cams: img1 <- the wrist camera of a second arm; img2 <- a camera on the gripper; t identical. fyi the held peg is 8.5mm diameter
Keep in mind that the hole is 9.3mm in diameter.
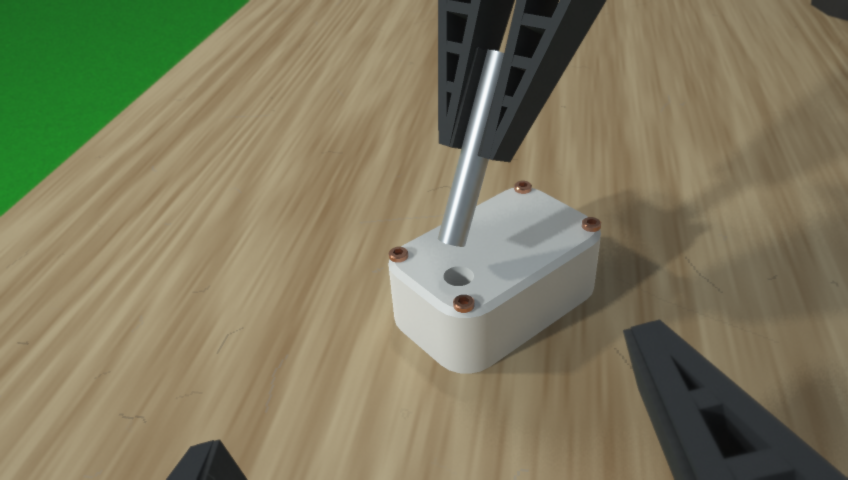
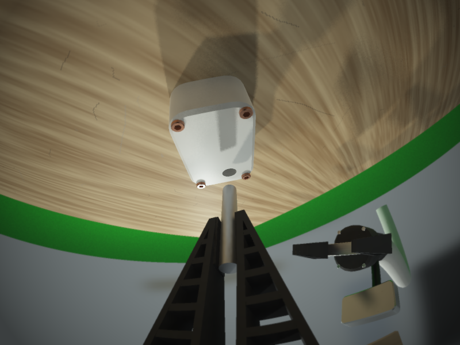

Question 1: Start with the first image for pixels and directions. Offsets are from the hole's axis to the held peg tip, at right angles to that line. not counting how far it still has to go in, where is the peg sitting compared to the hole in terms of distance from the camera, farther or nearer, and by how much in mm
farther, 1 mm
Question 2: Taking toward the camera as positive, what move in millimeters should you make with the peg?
1 mm
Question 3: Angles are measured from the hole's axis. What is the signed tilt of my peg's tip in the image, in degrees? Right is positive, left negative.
-17°
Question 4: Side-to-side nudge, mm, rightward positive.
2 mm
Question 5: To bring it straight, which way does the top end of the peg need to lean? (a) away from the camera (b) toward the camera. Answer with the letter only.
b
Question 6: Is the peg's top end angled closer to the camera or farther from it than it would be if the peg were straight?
It's angled farther from the camera.
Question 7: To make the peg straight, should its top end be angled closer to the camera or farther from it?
It should be angled closer to the camera.
